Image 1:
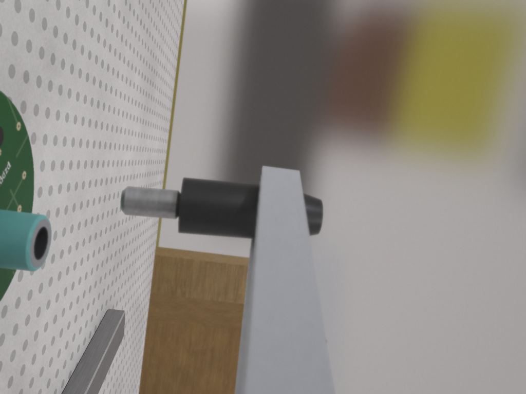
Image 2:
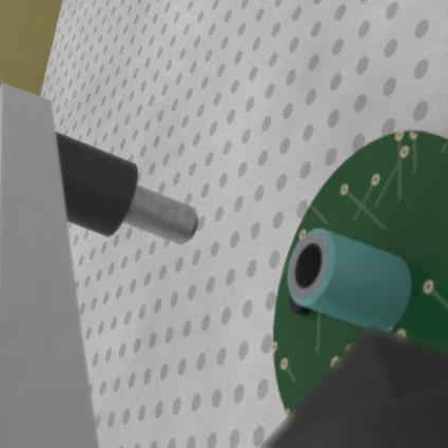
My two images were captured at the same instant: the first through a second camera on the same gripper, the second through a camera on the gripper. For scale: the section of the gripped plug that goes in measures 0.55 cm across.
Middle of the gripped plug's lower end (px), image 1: (122, 200)
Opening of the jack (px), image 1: (40, 243)
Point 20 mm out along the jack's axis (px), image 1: (151, 256)
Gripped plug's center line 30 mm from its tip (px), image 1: (279, 213)
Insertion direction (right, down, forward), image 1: [-0.99, -0.13, -0.06]
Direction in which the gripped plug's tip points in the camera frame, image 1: [-0.99, -0.09, -0.11]
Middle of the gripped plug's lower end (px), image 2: (191, 227)
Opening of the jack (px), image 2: (308, 265)
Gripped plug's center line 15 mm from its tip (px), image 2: (93, 189)
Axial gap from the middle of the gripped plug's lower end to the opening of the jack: 12.8 mm
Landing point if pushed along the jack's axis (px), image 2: (271, 256)
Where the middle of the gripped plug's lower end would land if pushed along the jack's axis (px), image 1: (53, 191)
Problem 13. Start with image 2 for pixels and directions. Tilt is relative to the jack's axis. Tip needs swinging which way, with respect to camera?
Away from the camera.
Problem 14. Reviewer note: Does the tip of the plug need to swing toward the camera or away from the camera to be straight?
The tip needs to swing 3° away from the camera.
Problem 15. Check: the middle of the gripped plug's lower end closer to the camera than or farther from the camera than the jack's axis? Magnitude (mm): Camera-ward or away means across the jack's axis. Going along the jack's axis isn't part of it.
Farther, 9.9 mm
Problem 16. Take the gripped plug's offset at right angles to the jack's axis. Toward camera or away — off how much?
9.9 mm away from the camera.
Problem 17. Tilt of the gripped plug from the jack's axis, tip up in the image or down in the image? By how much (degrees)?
Down, 2 degrees
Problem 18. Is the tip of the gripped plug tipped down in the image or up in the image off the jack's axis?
Down
